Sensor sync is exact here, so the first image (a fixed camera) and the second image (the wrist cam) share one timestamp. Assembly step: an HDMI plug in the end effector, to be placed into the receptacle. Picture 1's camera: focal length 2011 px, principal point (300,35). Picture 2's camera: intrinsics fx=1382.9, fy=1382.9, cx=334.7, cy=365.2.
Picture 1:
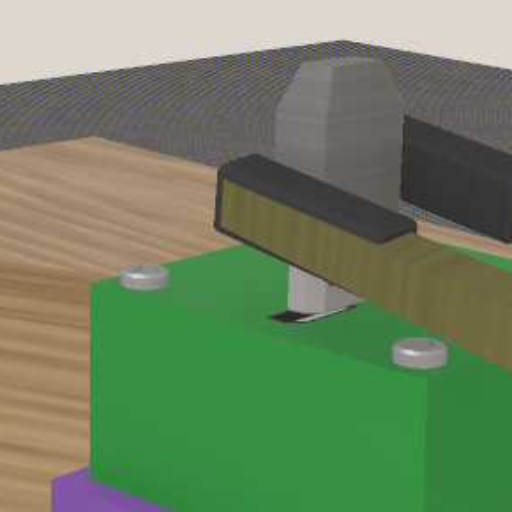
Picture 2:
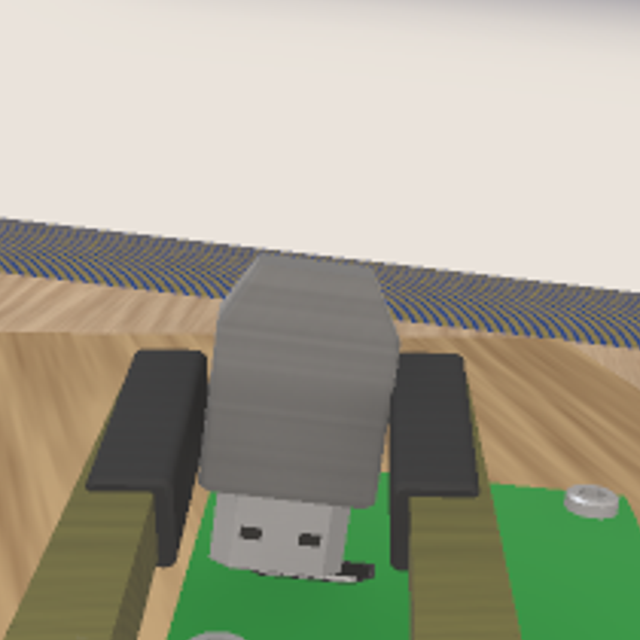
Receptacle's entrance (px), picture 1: (317,310)
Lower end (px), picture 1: (333,304)
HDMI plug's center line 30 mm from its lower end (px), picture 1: (342,81)
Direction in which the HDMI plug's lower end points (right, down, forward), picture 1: [-0.04, 0.99, 0.11]
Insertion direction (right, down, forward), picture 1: [-0.02, 0.99, 0.15]
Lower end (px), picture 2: (274,565)
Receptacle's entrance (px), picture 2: (306,568)
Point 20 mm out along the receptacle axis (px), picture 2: (322,397)
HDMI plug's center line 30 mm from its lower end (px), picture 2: (313,291)
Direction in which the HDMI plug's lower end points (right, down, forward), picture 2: [-0.14, 0.95, 0.28]
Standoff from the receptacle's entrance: 2.7 mm
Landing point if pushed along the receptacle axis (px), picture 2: (272,587)
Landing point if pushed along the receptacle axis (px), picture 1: (332,324)
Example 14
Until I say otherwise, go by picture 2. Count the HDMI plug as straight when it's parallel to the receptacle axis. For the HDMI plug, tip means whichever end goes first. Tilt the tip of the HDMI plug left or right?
Right
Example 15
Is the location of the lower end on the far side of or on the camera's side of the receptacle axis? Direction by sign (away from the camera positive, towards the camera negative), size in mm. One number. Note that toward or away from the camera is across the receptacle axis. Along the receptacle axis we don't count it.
-5.5
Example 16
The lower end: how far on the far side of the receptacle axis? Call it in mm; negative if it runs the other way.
-5.5
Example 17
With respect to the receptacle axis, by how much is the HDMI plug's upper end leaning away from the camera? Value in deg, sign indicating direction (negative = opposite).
1
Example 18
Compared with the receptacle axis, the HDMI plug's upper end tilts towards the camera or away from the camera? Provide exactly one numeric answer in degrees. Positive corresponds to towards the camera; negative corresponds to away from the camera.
-1
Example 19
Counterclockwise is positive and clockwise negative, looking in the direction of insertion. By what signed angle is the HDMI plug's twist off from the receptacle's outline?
+4°
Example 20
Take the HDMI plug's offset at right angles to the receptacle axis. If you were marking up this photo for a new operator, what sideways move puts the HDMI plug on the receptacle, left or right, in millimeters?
Right, 3.4 mm
